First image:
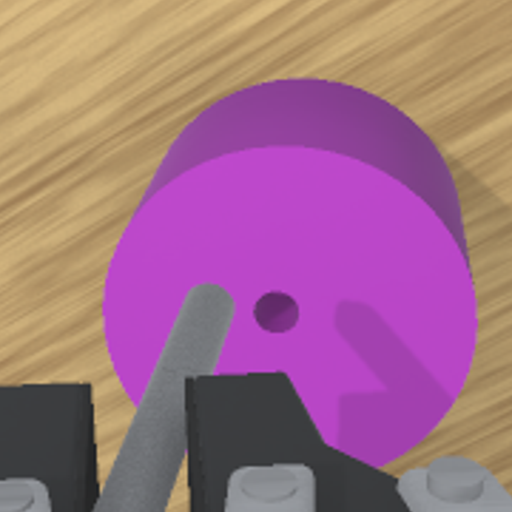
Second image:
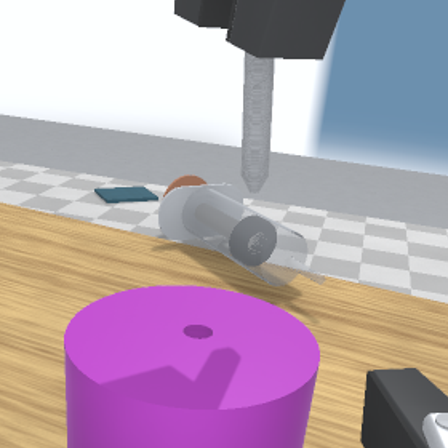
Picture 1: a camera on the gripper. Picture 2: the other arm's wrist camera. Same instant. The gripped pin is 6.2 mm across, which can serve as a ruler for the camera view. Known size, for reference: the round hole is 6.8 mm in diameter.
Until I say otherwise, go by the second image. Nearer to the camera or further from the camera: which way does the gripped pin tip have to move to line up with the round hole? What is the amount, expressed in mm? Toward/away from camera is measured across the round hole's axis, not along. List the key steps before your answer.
The second image: tip at (254, 191), round hole at (198, 331)
The first image: tip at (215, 292), round hole at (276, 312)
Let g be the gap along the axis, d the offset away from the second image's camera, and s the offset to the right in the second image
s ≈ 9.3 mm
In the second image it looks 32.0 mm out along the axis: 0.89 g + 0.46 d - 0.02 s = 32.0
In the first image it looks -7.8 mm across the axis (right is positive): -0.88 d + 0.48 s = -7.8
Solving: g = 29.0 mm, d = 13.9 mm
So: nearer, 13.9 mm
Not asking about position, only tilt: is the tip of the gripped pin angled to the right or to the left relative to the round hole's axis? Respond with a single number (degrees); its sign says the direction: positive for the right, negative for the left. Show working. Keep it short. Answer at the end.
Tip at (254, 191)
20 mm back along its center line: (258, 96)
If it were straight, that would be at (265, 96)
The difference has a component of 7.6 px to the left
At about 4.82 px/mm, that's 7.6 / 4.82 = 1.6 mm
Its tail end leans asin(1.6 / 20) = 5° that way, so its tip points to the right
So: 5
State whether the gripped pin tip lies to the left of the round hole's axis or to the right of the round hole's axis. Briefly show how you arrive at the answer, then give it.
Tip at (254, 191), round hole at (198, 331)
Gap along the axis ≈ 29.0 mm
Pushed straight in, it lands at (240, 309)
Its miss has a component of 39.6 px to the right
Scale that way ≈ 4.26 px/mm
Offset = 39.6 / 4.26 = 9.3 mm
So: right
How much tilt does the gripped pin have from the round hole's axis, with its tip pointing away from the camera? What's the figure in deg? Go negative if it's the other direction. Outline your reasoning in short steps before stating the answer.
If it were straight, the gripped pin would be seen about 76° from end-on
It's seen about 76° from end-on
Its tail end leans 76 - 76 = 0°
So: 0
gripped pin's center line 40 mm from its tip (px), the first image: (139, 486)
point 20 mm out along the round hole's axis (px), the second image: (205, 247)
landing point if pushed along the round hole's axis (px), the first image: (240, 210)
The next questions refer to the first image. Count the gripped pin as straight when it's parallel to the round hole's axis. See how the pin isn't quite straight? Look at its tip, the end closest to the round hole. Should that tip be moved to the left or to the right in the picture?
Left
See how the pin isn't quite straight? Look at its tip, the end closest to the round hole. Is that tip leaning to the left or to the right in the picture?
Right
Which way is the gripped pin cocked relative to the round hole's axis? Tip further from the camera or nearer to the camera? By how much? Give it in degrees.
nearer, 4 deg
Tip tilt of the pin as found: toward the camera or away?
As found, the tip is tilted 4° toward the camera.
